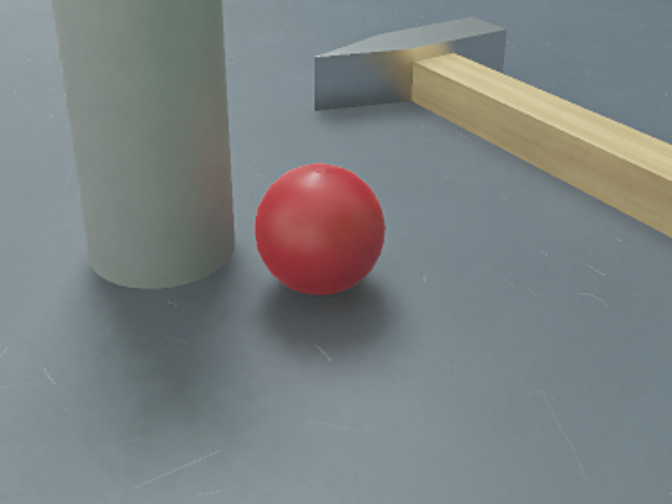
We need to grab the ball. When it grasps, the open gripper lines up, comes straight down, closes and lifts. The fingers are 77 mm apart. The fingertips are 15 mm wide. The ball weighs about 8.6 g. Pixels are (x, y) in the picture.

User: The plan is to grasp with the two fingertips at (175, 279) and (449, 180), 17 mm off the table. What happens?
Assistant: It's held firmly, and lifts cleanly.
